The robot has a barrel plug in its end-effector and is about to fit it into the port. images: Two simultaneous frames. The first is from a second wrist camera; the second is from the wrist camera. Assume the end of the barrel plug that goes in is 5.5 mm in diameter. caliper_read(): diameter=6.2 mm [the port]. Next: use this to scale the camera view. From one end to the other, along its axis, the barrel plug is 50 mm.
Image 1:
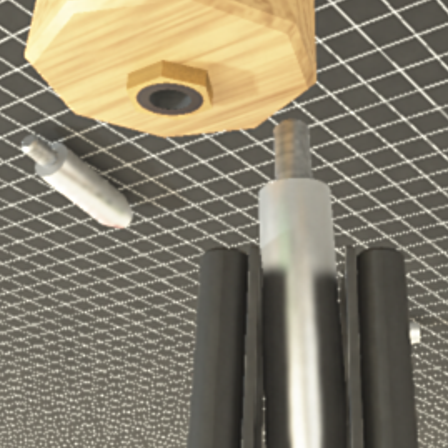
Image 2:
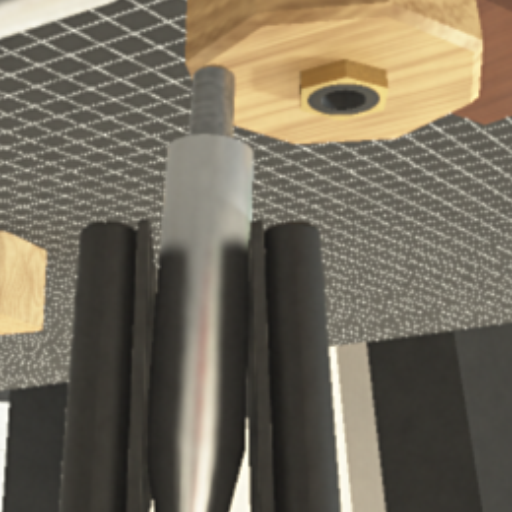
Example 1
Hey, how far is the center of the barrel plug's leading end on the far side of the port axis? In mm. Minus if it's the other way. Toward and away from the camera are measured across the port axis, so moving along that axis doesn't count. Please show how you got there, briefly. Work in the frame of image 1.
Image 1: leading end at [290, 124], port at [169, 99]
Image 2: leading end at [214, 71], port at [343, 99]
Let g be the gap along the axis, d the offset away from image 1's camera, and s the offset to the right in image 1
s ≈ 18.4 mm
In image 1 it looks 2.7 mm out along the axis: 0.88 g + 0.47 d - 0.04 s = 2.7
In image 2 it looks -4.4 mm out along the axis: 0.9 g - 0.42 d - 0.1 s = -4.4
Solving: g = 0.3 mm, d = 6.7 mm
Answer: 6.7
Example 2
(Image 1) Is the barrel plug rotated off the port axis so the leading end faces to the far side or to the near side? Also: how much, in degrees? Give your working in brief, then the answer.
Leading end at [290, 124]
30 mm back along its center line: [301, 329]
If it were straight, that would be at [292, 329]
The difference has a component of 0.3 px to the near side
At about 2.07 px/mm, that's 0.3 / 2.07 = 0.1 mm
Its tail end leans asin(0.1 / 30) = 0° that way
Answer: 0°
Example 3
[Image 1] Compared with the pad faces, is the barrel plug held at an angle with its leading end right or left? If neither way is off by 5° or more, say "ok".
ok
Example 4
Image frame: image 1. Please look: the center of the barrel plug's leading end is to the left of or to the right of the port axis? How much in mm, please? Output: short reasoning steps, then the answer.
Leading end at [290, 124], port at [169, 99]
Gap along the axis ≈ 0.2 mm
Pushed straight in, it lands at [290, 123]
Its miss has a component of 121.8 px right
Scale that way ≈ 6.62 px/mm
Offset = 121.8 / 6.62 = 18.4 mm
Answer: Right, 18.4 mm
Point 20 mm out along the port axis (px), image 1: [157, 233]
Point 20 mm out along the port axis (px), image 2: [355, 248]
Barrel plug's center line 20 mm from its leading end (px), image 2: [206, 225]
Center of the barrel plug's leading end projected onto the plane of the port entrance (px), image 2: [214, 69]
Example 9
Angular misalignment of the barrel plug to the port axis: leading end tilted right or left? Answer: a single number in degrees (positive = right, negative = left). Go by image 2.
2
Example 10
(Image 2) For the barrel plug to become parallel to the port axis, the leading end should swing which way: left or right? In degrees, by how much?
Left, 2°
